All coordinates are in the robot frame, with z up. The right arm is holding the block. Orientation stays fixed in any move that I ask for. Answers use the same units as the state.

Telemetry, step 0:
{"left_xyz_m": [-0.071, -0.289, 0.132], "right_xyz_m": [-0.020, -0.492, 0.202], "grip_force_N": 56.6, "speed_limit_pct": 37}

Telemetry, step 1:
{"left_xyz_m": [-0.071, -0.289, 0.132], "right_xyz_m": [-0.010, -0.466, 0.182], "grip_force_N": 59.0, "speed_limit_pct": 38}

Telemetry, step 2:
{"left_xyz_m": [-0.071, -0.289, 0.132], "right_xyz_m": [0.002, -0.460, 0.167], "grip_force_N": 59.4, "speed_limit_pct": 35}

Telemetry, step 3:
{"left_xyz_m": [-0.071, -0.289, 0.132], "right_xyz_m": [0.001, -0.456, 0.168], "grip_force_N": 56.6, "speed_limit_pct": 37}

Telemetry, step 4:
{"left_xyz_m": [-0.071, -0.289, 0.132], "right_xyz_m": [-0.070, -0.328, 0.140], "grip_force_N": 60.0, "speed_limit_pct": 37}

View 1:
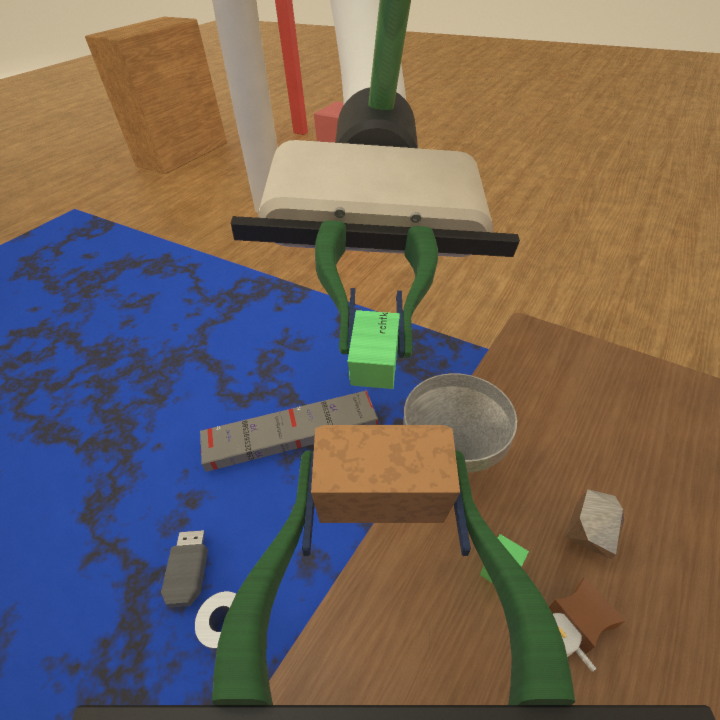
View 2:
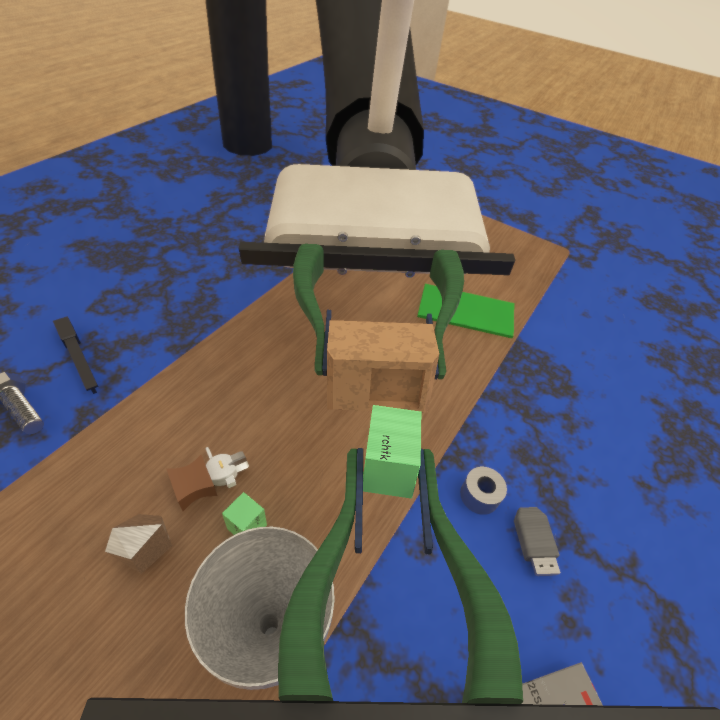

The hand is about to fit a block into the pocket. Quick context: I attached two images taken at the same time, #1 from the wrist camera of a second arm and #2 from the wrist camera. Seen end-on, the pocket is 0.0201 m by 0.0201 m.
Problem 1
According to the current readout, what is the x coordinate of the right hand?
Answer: -0.070 m
